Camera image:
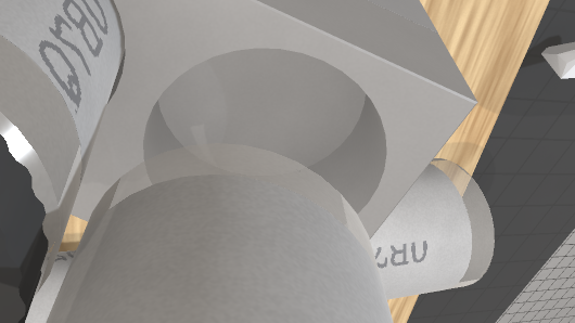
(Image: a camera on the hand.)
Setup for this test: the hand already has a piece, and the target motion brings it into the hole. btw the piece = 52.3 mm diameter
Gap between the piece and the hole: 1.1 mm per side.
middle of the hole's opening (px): (262, 155)
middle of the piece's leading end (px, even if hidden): (224, 271)
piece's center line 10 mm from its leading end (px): (222, 307)
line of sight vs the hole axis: 35°
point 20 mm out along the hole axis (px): (264, 213)
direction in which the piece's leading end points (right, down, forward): [0.13, -0.28, 0.95]

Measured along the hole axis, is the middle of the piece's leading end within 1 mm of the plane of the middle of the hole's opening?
no
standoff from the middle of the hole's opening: 37.8 mm
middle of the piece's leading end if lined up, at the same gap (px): (267, 278)
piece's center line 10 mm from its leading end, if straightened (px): (223, 315)
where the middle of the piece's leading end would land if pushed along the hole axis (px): (228, 150)

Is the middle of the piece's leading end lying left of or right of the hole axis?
left

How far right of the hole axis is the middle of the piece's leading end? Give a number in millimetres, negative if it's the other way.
-7.6

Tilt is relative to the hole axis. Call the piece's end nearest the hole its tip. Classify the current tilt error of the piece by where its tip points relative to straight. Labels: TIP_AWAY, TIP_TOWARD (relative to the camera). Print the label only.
TIP_AWAY

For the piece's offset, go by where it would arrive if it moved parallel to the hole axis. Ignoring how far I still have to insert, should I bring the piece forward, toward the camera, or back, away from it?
I should bring it back.
